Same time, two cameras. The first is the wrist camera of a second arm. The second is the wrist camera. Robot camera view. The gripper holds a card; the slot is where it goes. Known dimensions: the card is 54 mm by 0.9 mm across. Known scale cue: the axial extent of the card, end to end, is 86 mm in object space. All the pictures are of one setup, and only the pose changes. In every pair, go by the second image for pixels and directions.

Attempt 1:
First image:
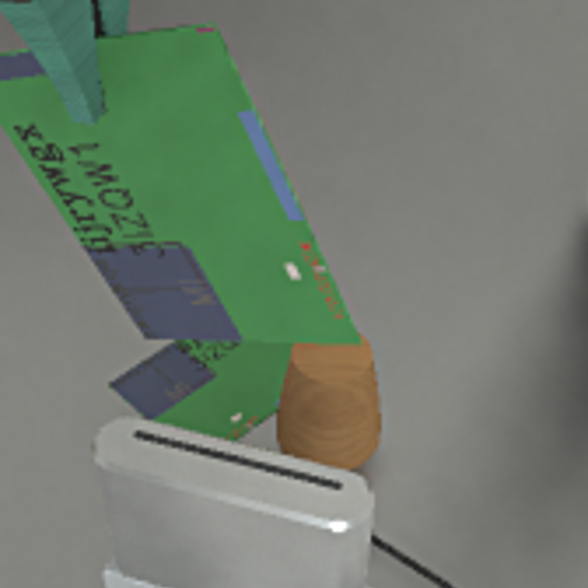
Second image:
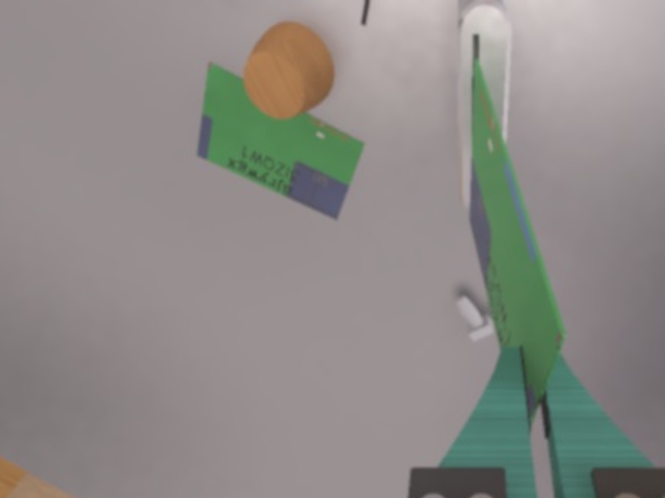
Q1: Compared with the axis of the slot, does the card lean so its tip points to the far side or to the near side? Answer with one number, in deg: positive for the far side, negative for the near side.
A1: -18

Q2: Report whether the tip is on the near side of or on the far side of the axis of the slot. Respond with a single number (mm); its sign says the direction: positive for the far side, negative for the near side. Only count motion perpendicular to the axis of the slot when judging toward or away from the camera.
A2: -4.3

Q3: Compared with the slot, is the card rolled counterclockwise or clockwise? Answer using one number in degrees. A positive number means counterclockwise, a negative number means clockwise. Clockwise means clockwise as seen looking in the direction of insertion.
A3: 0
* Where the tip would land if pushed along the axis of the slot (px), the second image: [472, 110]

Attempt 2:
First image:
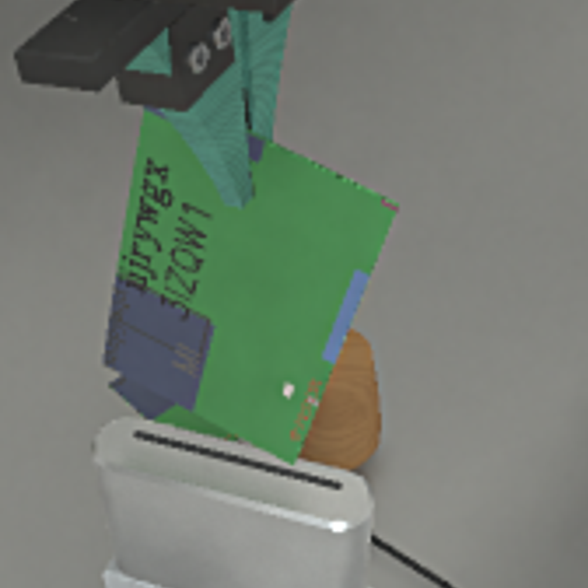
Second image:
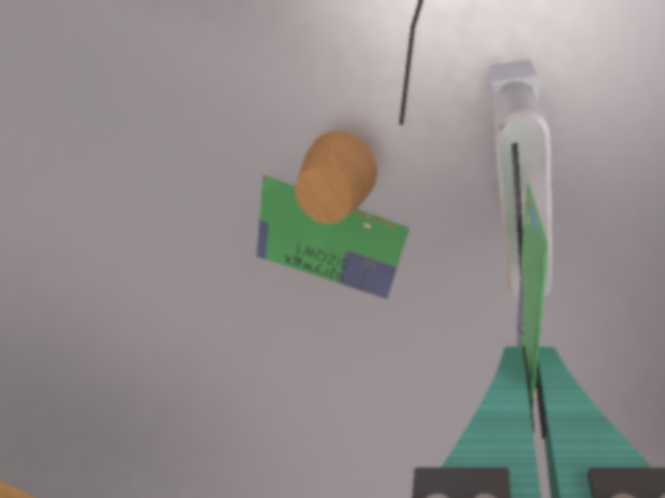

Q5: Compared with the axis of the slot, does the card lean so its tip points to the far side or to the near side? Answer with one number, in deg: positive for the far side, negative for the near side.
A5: 13

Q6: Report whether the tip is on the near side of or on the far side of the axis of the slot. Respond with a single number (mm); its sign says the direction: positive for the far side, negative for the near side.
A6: 9.5

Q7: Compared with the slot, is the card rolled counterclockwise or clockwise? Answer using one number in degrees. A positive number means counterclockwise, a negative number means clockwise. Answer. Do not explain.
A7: -8
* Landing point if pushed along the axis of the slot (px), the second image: [520, 243]

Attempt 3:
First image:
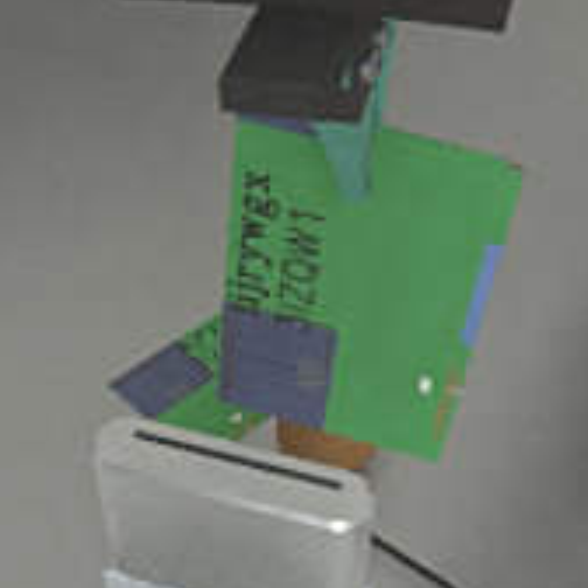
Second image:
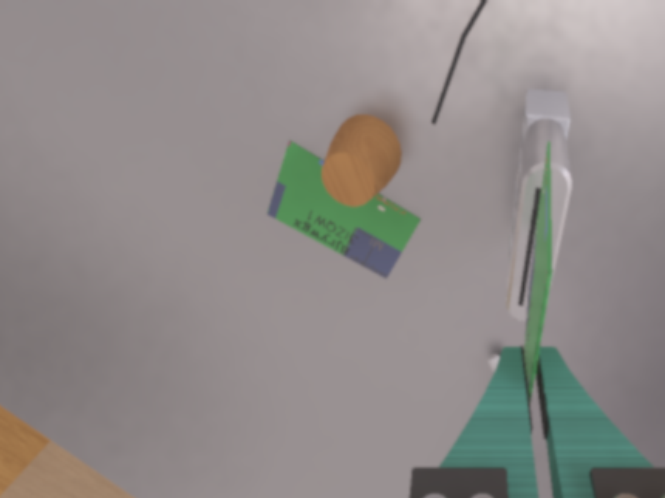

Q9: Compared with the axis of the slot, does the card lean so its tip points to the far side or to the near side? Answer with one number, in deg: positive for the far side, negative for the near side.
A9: 5

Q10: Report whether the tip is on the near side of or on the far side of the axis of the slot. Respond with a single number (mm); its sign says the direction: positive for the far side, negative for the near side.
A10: -23.2

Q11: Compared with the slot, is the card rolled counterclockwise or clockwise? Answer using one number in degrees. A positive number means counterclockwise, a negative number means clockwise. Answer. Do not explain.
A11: 1
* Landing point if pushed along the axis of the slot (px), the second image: [537, 198]

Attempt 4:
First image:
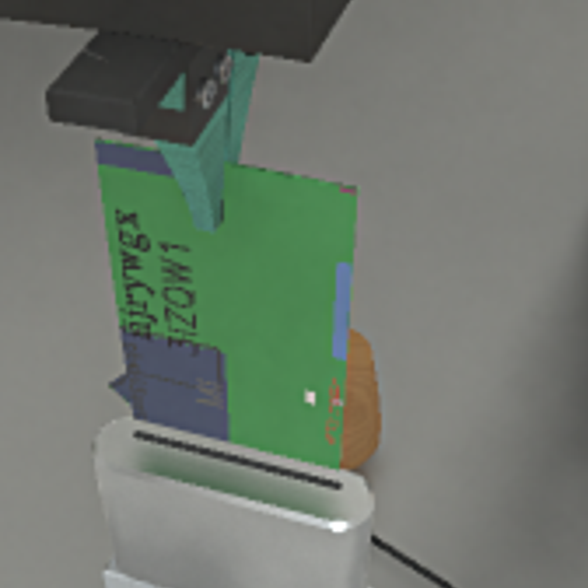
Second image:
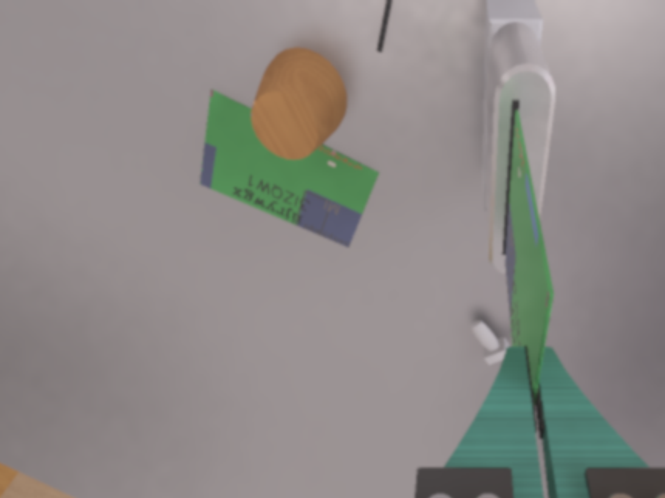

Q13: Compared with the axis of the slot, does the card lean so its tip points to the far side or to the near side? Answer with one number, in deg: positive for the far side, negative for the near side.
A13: 0

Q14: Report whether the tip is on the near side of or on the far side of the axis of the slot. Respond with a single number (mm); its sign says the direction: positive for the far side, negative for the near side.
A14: 0.0

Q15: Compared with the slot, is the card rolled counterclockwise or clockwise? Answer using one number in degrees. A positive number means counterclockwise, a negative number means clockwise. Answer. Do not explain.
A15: 0
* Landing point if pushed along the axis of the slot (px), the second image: [509, 187]
